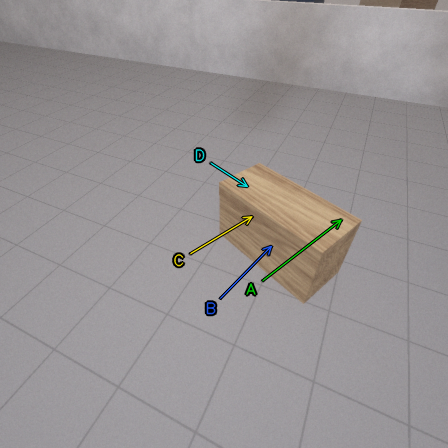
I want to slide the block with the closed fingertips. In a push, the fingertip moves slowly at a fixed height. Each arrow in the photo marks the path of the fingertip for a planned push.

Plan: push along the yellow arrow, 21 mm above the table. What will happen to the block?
It slides, and turns clockwise by about 40° (seen from above).
